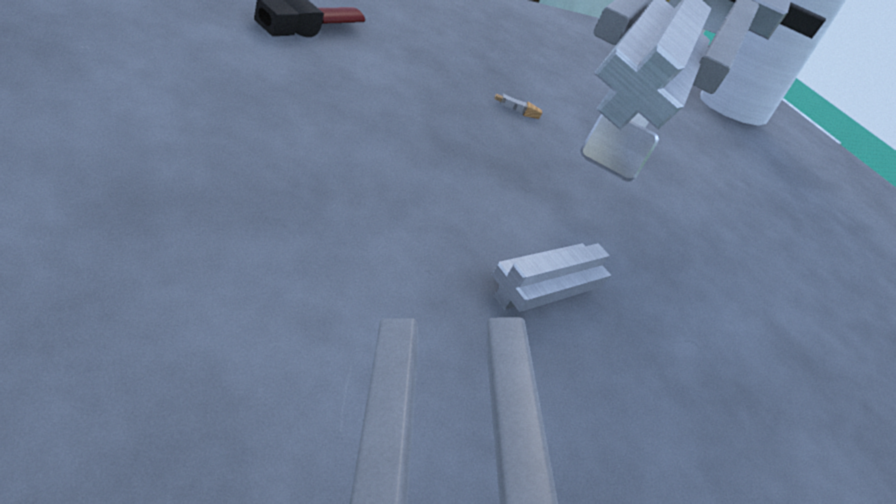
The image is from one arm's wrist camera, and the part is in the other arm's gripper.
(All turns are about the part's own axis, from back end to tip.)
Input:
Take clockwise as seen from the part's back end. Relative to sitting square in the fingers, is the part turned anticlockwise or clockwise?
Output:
Anticlockwise
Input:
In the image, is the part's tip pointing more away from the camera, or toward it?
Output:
Toward
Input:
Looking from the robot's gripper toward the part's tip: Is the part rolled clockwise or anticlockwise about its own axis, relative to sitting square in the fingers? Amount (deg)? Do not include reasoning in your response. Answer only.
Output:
15° anticlockwise
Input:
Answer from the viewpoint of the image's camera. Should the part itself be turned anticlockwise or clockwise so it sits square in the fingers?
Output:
Anticlockwise
